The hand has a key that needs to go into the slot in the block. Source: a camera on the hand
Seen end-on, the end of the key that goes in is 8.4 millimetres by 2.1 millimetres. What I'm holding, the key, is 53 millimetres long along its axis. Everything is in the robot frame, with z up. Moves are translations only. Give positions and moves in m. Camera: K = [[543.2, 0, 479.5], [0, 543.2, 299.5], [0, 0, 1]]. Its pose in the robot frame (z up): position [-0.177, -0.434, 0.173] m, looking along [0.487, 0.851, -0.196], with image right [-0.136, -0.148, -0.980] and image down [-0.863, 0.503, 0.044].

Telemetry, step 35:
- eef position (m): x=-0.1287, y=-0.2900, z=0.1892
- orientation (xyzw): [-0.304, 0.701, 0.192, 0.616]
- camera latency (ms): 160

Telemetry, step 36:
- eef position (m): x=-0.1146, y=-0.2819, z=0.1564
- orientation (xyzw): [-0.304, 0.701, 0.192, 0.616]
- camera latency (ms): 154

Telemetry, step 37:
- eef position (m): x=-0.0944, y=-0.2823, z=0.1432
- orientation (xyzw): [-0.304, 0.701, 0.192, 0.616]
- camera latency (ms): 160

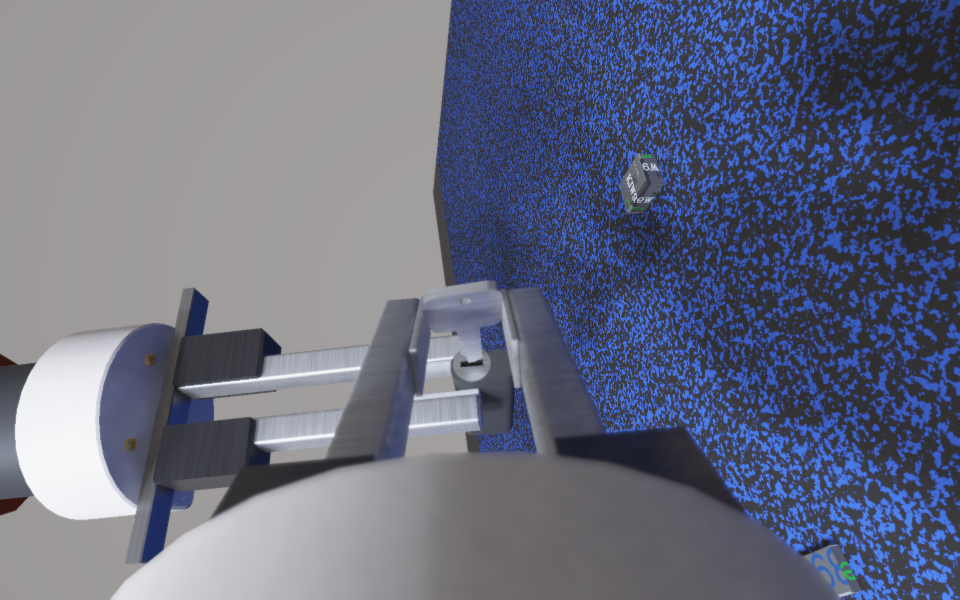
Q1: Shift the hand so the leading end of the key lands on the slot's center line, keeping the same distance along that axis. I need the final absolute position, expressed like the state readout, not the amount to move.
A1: x=-0.0944, y=-0.2823, z=0.1432

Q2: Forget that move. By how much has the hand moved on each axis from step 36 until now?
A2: x=0.0202, y=-0.0004, z=-0.0132

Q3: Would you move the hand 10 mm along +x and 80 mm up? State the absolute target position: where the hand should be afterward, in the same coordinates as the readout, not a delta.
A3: x=-0.0844, y=-0.2823, z=0.2232
